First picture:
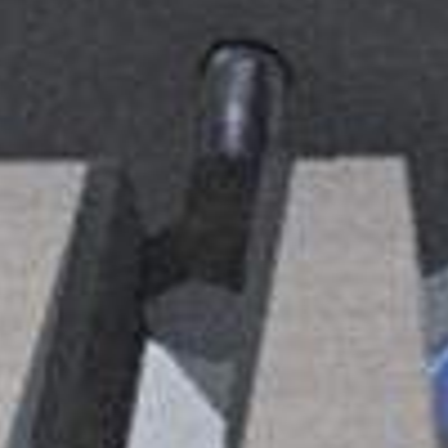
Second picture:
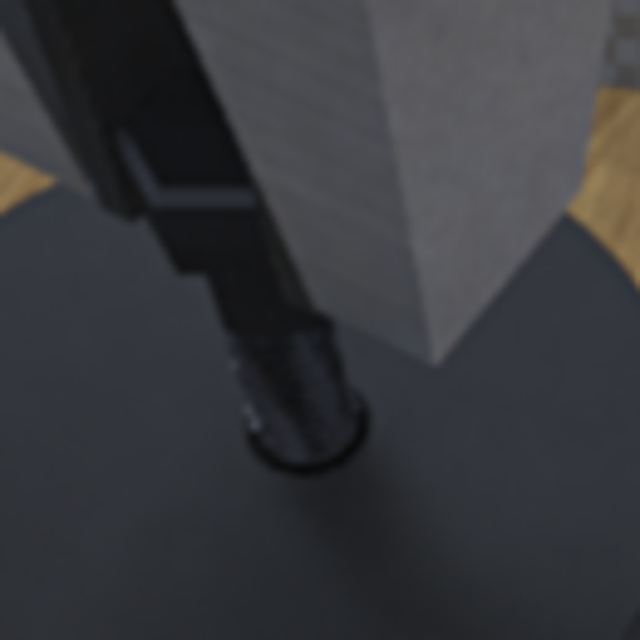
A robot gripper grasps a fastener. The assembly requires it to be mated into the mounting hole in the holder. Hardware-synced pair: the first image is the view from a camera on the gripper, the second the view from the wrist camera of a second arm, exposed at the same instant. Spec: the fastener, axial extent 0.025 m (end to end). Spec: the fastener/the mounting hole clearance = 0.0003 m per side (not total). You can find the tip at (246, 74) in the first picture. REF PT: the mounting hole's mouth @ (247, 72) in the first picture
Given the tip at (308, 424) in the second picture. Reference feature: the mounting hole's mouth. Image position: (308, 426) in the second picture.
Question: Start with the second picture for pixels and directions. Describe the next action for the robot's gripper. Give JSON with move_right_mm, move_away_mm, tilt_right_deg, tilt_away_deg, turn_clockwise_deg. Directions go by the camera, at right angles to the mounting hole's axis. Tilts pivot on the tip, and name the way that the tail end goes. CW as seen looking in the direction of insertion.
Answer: {"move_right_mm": 0.0, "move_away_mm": 0.0, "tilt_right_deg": 0, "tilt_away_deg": 0, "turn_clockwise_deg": 0}
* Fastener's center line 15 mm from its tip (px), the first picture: (223, 220)
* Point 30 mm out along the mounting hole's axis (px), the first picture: (196, 384)
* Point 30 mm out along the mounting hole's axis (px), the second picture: (194, 46)
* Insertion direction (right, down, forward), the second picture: [0.00, 0.50, 0.87]
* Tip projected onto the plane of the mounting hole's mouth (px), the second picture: (308, 426)
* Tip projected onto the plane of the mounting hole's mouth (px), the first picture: (247, 72)
